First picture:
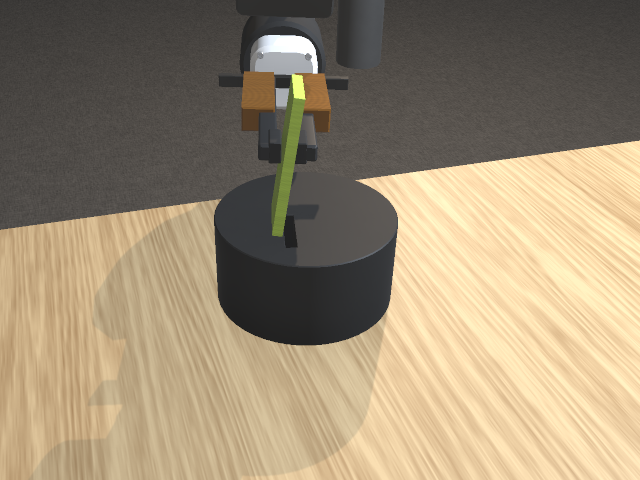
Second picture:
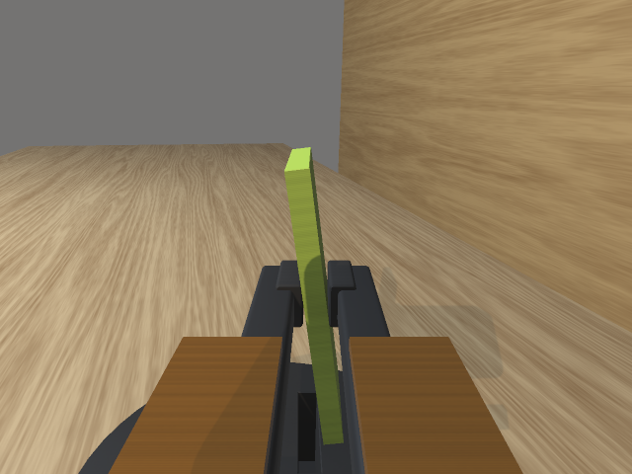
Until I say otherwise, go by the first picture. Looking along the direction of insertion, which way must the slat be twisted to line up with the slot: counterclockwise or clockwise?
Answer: counterclockwise

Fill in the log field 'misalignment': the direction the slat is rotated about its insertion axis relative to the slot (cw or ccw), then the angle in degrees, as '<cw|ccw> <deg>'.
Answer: cw 2

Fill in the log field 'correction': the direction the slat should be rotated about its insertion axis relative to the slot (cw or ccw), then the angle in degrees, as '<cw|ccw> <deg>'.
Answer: ccw 2

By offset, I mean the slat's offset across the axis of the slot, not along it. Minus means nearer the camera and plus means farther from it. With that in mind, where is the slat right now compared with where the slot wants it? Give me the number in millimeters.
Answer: -3 mm

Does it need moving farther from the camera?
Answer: Yes.

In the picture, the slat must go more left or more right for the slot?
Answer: More right

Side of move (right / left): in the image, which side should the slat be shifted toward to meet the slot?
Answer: Right

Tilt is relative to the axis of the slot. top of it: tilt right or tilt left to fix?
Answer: left
